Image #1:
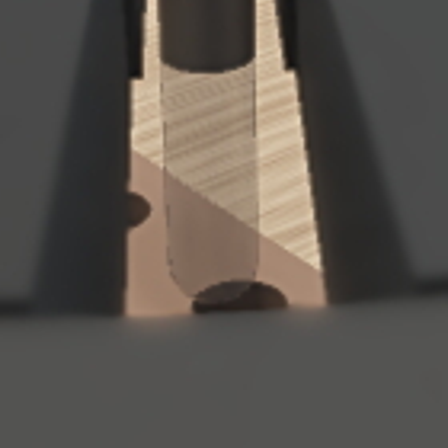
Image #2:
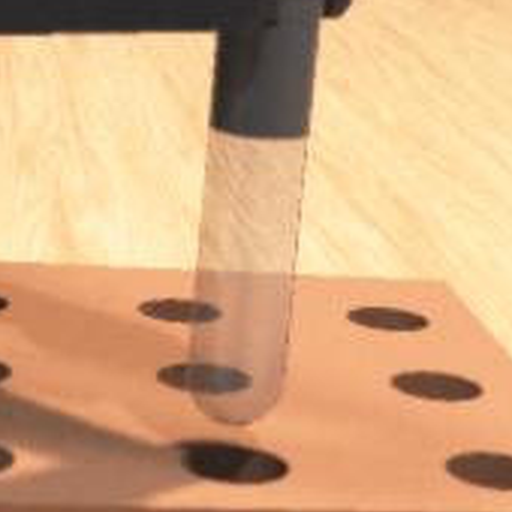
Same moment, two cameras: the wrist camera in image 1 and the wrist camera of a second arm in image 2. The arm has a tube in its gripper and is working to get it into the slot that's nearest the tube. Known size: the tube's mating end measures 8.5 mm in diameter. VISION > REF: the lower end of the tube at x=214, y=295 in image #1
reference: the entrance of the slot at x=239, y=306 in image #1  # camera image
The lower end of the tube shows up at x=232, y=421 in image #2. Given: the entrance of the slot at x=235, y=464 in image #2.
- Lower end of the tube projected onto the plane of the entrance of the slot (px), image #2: x=229, y=451
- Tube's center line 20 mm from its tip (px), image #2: x=252, y=198
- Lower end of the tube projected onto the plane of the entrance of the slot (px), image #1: x=215, y=318
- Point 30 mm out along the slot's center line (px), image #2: x=264, y=120

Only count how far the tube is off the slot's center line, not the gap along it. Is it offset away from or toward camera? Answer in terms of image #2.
Away

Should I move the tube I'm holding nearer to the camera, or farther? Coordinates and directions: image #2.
I should move it nearer.
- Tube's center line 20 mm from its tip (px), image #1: x=209, y=113

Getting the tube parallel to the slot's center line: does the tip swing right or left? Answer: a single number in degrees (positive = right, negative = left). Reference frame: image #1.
1
